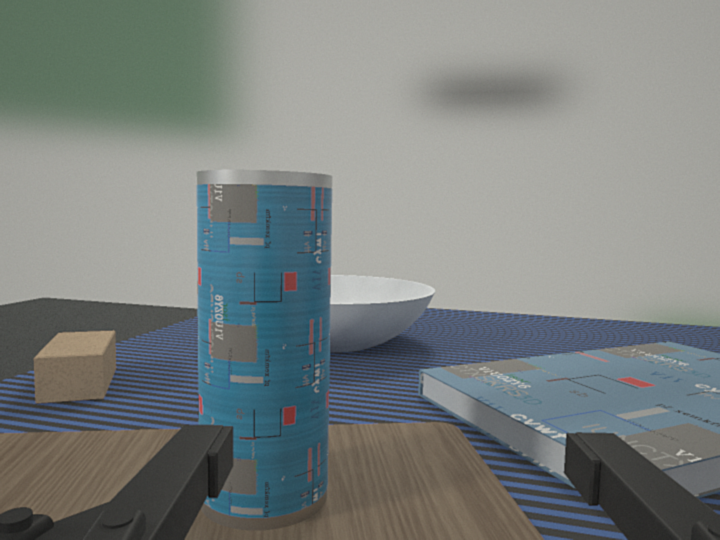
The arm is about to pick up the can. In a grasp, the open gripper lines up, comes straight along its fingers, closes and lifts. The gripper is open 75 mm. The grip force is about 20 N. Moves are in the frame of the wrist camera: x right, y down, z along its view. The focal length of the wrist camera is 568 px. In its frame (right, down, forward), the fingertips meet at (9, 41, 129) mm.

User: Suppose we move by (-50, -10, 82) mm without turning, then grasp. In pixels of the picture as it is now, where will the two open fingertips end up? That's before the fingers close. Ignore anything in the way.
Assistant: (148, 350) and (351, 354)

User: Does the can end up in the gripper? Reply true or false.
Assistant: false
